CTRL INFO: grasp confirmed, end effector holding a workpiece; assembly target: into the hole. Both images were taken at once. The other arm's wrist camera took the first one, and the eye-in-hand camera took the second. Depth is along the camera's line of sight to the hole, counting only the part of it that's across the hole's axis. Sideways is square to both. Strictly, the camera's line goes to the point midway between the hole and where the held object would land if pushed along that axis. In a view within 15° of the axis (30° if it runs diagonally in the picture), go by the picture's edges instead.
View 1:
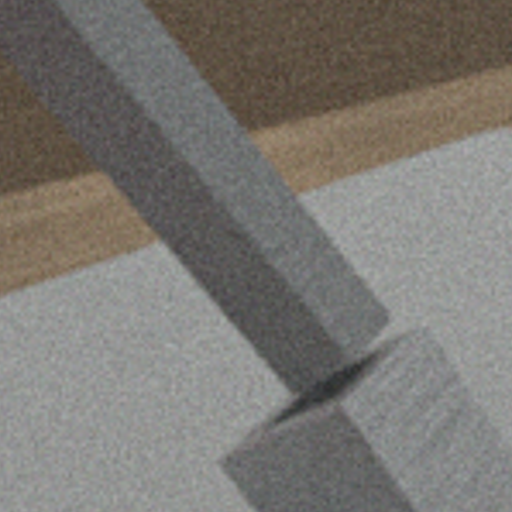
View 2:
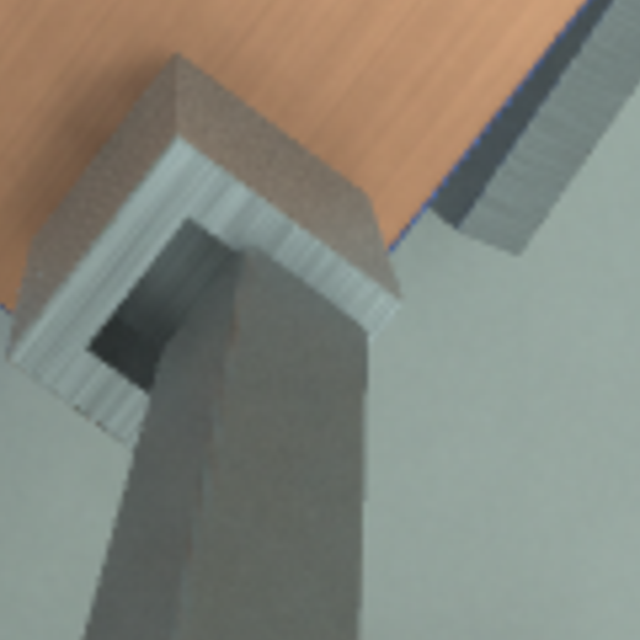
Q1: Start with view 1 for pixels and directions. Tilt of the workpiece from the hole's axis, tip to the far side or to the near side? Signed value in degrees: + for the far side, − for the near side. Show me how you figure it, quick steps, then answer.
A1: If it were straight, the workpiece would be seen about 81° from end-on
It's seen about 80° from end-on
Its rear end leans 81 - 80 = 1° to the near side, so its tip points to the far side
So: 1
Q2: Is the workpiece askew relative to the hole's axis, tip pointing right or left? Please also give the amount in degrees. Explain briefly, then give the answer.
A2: Tip at [343, 356]
50 mm back along its center line: [127, 93]
If it were straight, that would be at [150, 79]
The difference has a component of 27.0 px left
At about 6.84 px/mm, that's 27.0 / 6.84 = 3.9 mm
Its rear end leans asin(3.9 / 50) = 4° that way, so its tip points right
So: right, 4 degrees
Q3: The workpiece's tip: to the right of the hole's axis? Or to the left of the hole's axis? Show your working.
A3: Tip at [343, 356], hole at [322, 390]
Gap along the axis ≈ 2.9 mm
Pushed straight in, it lands at [353, 371]
Its miss has a component of 36.0 px right
Scale that way ≈ 6.25 px/mm
Offset = 36.0 / 6.25 = 5.8 mm
So: right
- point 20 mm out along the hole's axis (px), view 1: [249, 286]
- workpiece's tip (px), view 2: [264, 345]
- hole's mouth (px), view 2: [204, 332]
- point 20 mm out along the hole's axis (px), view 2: [206, 389]
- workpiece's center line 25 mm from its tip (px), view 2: [251, 428]
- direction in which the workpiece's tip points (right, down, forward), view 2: [0.06, -0.28, 0.96]
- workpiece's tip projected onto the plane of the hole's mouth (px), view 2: [263, 337]
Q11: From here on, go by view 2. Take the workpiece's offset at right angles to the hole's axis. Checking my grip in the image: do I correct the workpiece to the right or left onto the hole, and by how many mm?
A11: Left, 5.8 mm
